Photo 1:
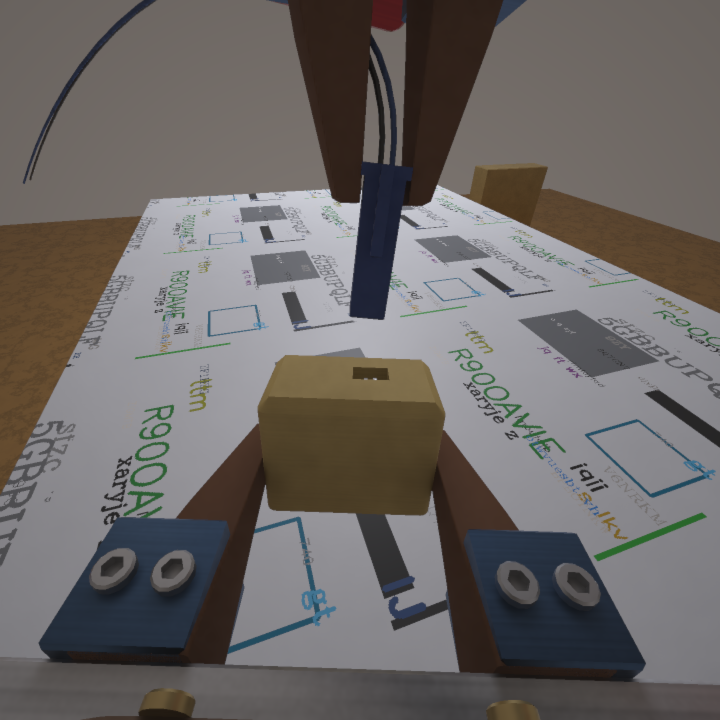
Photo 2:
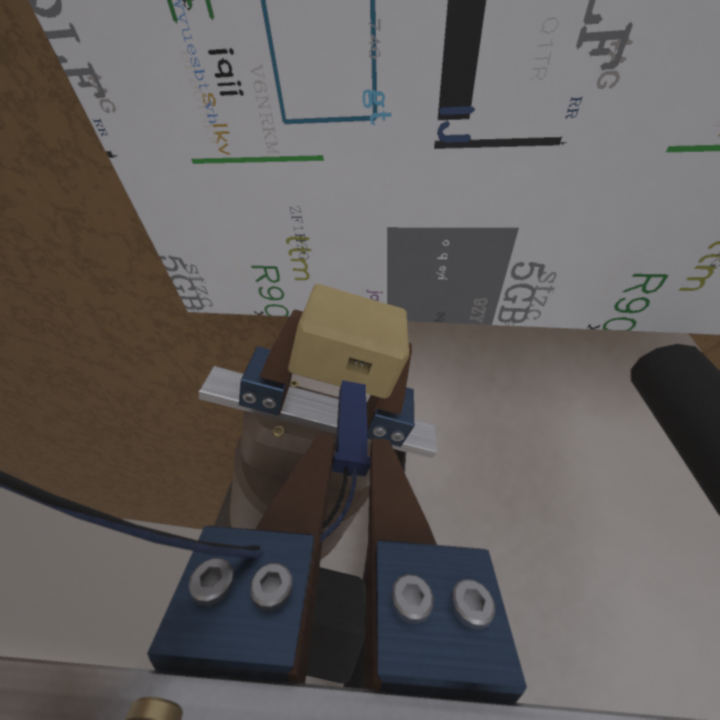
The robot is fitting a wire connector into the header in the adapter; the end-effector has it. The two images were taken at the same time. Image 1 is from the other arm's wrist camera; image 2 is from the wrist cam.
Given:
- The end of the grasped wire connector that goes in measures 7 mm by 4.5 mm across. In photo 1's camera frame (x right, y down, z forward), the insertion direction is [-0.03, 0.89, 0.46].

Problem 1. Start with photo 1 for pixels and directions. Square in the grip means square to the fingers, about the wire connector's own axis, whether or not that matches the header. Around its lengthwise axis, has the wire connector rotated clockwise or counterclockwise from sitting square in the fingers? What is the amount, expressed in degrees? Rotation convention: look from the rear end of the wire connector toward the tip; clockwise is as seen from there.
Clockwise, 11°
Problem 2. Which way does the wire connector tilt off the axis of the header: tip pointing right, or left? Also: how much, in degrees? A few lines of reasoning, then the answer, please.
Tip at (366, 315)
20 mm back along its center line: (380, 211)
If it were straight, that would be at (371, 210)
The difference has a component of 8.5 px right
At about 5.56 px/mm, that's 8.5 / 5.56 = 1.5 mm
Its rear end leans asin(1.5 / 20) = 4° that way, so its tip points left
So: Left, 4°
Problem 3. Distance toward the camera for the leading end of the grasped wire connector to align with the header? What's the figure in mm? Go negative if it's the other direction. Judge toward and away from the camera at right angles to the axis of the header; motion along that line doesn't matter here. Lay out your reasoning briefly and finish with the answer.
Photo 1: tip at (366, 315), header at (370, 373)
Photo 2: tip at (352, 387), header at (358, 366)
Let g be the gap along the axis, d the offset away from photo 1's camera, and s the offset to the right in photo 1
s ≈ -1.6 mm
In photo 1 it looks 11.9 mm out along the axis: 0.87 g + 0.49 d + 0.01 s = 11.9
In photo 2 it looks 6.2 mm out along the axis: 0.62 g - 0.76 d + 0.19 s = 6.2
Solving: g = 12.7 mm, d = 1.8 mm
So: 1.8
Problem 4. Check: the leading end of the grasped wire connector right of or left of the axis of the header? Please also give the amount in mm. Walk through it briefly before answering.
Tip at (366, 315), header at (370, 373)
Gap along the axis ≈ 12.6 mm
Pushed straight in, it lands at (363, 368)
Its miss has a component of 7.4 px left
Scale that way ≈ 4.56 px/mm
Offset = 7.4 / 4.56 = 1.6 mm
So: Left, 1.6 mm
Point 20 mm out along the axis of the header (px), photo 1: (376, 282)
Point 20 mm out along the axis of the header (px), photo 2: (353, 410)
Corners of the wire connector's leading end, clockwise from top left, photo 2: (342, 379), (365, 383), (362, 394), (339, 390)
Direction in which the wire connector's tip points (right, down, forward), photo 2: [0.01, -0.62, 0.79]
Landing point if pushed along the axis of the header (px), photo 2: (355, 360)
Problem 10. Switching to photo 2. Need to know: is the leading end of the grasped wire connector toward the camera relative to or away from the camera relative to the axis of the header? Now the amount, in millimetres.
Toward, 2.1 mm
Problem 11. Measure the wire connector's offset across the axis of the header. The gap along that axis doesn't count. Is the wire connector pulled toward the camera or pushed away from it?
pulled
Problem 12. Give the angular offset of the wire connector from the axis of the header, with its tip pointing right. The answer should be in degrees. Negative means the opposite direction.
-4
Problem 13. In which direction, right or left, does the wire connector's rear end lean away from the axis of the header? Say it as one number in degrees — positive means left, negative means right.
-4
